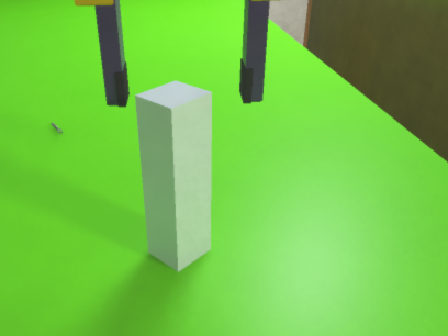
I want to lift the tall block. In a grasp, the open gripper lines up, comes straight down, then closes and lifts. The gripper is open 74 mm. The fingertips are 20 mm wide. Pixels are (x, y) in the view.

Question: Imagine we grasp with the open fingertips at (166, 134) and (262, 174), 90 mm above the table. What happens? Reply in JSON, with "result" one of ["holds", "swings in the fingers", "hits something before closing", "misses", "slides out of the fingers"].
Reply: {"result": "hits something before closing"}
